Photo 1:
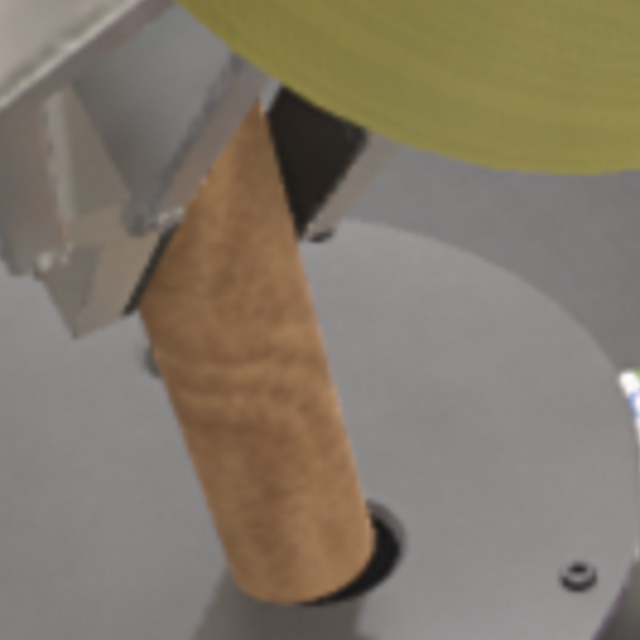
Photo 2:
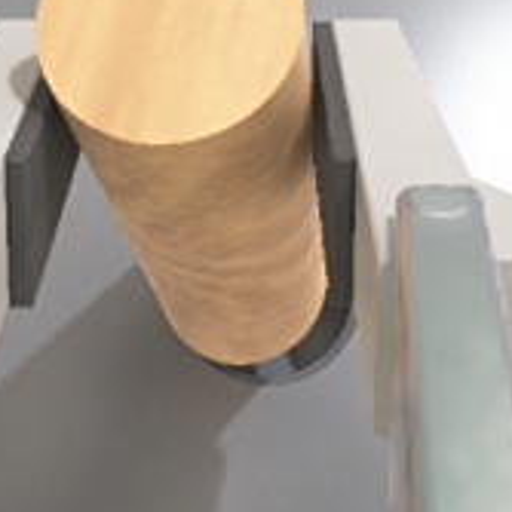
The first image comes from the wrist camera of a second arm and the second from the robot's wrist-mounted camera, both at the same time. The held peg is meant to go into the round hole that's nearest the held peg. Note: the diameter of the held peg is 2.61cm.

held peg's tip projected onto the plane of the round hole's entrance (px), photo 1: (302,555)
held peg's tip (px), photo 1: (301,550)
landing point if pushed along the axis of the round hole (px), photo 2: (243,277)
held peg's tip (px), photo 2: (243,275)
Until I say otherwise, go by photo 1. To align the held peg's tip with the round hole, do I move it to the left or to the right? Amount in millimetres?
right, 4 mm
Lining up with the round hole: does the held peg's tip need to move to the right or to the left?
right
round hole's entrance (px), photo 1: (325,548)
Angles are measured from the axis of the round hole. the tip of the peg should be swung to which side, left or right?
left
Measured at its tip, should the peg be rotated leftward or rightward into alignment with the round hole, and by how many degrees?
Leftward, 4°
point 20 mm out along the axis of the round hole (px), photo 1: (308,458)
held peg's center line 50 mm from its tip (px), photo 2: (210,160)
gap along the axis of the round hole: 1 mm
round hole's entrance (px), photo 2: (269,284)
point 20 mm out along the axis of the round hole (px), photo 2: (271,247)
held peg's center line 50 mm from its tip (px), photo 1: (228,311)
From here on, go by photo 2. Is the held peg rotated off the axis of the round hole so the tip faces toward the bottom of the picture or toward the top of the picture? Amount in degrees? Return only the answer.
down, 1 degree
